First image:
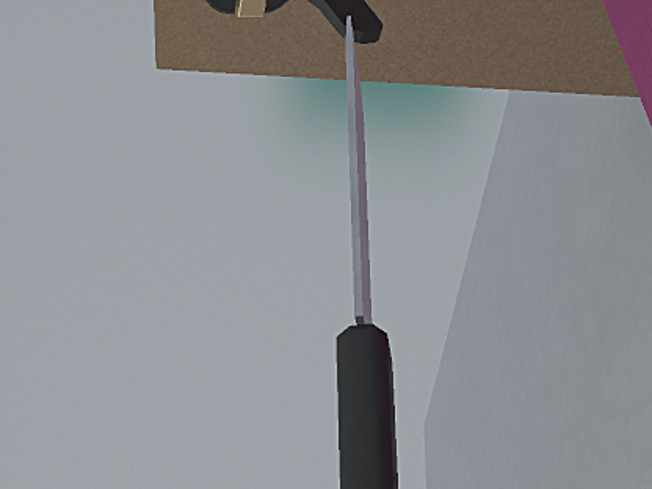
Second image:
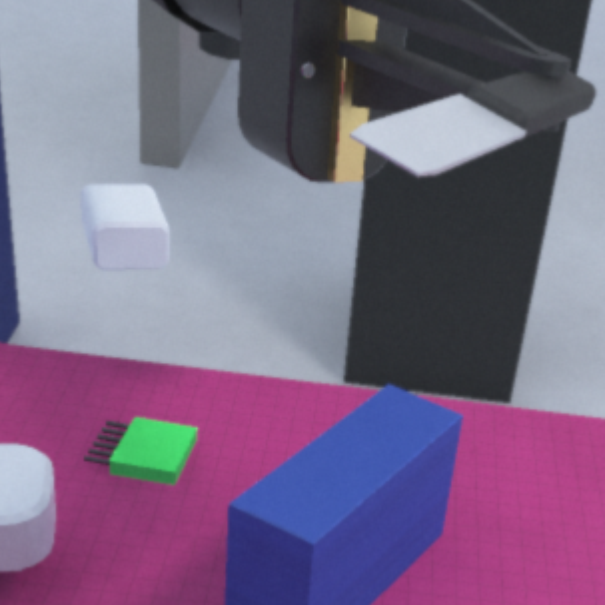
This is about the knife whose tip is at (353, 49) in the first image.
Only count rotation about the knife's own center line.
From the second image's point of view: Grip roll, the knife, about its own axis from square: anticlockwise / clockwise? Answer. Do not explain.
clockwise
